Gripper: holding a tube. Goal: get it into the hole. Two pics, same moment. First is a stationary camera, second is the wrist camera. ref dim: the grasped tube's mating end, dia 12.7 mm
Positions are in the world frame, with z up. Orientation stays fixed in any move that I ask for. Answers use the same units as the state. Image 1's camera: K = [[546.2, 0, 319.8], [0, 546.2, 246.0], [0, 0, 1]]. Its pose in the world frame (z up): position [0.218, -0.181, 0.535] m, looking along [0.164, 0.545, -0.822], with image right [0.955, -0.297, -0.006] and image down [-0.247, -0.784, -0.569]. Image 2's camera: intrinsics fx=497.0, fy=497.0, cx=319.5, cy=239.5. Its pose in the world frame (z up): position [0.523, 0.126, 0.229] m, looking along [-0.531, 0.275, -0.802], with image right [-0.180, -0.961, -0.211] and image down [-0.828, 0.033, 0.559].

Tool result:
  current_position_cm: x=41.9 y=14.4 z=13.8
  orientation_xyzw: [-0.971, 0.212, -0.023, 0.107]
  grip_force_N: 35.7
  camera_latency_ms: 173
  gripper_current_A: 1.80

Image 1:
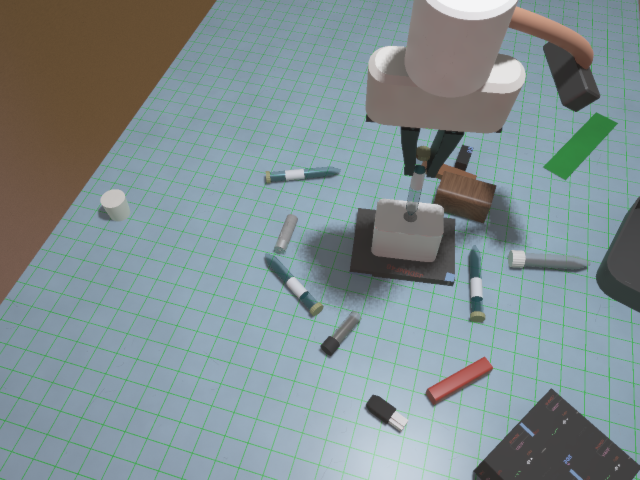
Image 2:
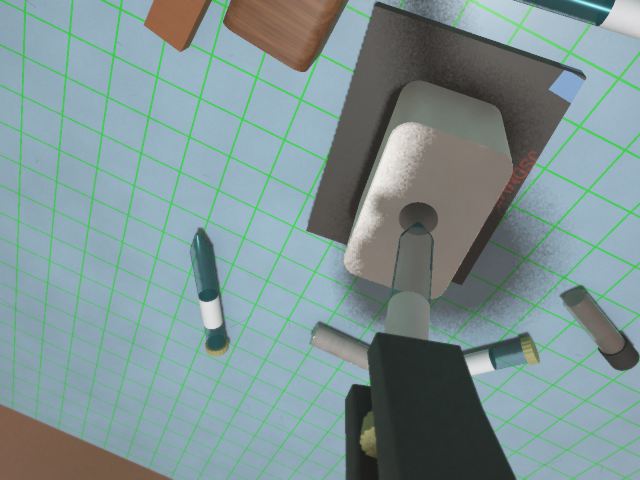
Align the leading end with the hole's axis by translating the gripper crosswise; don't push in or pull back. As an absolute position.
x=42.0 y=14.4 z=13.8
